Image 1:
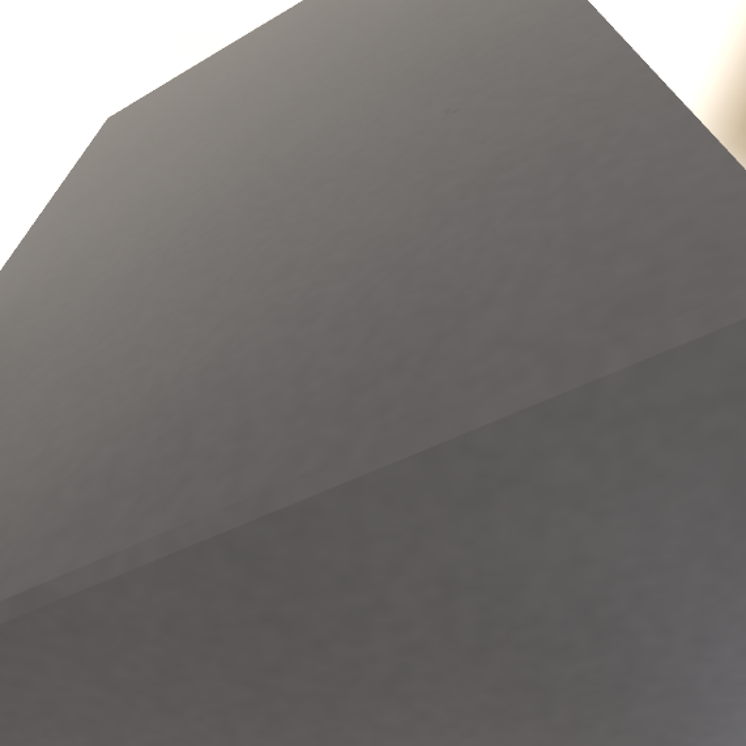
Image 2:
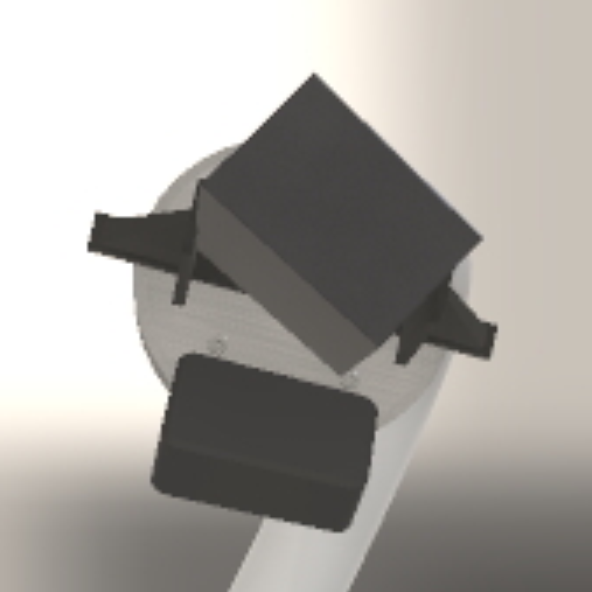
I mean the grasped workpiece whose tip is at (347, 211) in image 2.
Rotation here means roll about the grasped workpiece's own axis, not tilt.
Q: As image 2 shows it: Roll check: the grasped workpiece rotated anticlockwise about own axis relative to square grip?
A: No

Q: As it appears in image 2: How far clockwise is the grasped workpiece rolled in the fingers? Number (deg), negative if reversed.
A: 29

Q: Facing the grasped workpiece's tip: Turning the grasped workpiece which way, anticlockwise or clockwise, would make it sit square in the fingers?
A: Anticlockwise
